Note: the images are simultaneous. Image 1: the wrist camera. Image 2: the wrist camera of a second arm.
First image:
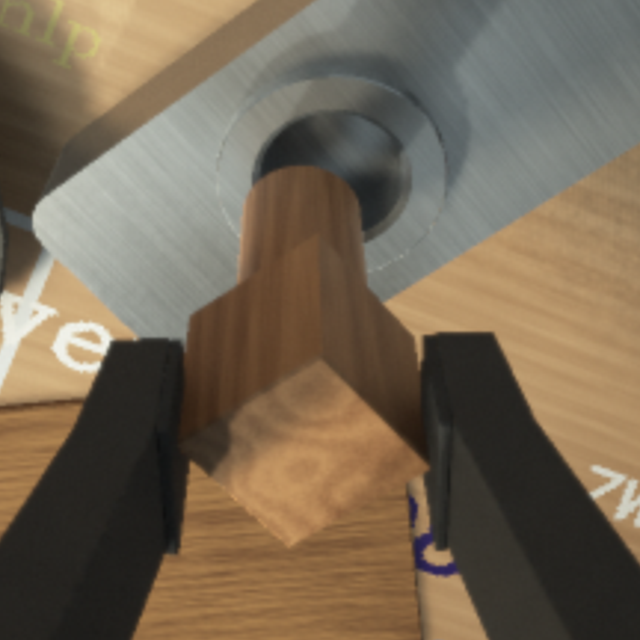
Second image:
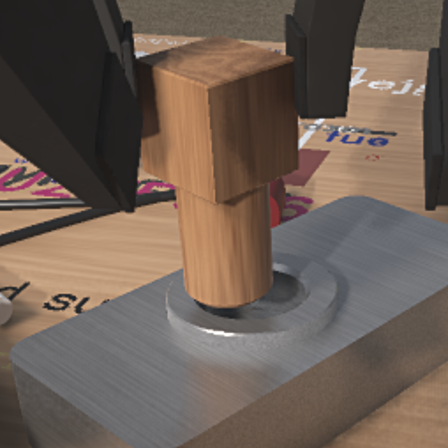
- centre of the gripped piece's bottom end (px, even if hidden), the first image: x=301, y=209
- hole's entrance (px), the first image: x=332, y=181
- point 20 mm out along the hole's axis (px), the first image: x=335, y=240
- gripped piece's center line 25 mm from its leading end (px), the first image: x=302, y=295
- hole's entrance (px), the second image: x=252, y=289
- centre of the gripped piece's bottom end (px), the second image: x=229, y=288
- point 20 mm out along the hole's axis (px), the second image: x=247, y=218
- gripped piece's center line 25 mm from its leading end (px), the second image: x=223, y=199
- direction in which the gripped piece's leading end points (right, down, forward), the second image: [-0.01, 0.85, 0.53]
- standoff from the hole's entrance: 3 mm
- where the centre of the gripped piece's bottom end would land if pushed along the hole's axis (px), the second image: x=230, y=299
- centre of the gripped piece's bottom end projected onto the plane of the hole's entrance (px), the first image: x=301, y=201
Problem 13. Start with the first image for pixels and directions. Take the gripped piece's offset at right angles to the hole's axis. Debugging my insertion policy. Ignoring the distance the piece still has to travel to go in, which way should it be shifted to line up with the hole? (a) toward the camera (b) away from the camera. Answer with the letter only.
a
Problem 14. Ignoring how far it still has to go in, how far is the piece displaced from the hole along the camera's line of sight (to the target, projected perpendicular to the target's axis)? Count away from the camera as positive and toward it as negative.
+4 mm
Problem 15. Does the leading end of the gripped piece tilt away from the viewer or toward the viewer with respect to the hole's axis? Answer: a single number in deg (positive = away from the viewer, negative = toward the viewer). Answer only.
-3
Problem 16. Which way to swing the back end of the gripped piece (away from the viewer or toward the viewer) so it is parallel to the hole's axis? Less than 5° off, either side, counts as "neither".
neither
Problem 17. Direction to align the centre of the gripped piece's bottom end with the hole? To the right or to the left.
right
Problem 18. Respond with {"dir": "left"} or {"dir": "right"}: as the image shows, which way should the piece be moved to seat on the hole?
{"dir": "right"}
